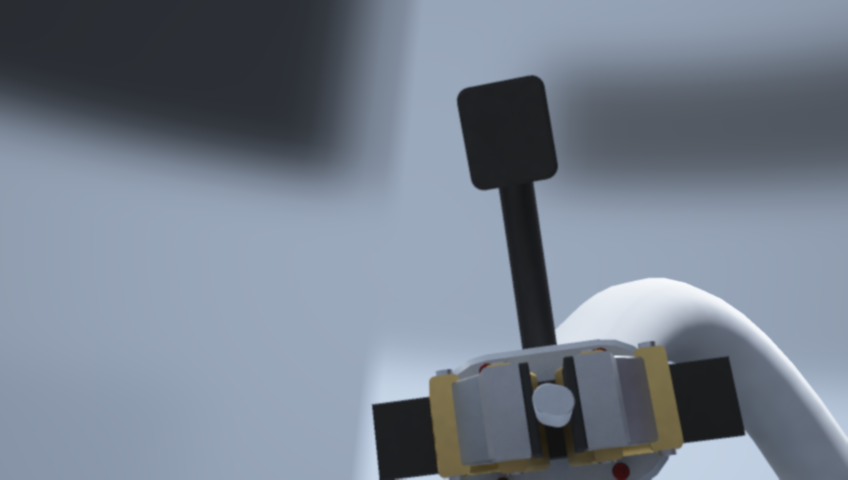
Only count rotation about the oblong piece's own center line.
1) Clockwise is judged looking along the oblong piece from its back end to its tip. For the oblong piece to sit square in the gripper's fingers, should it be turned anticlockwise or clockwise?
clockwise
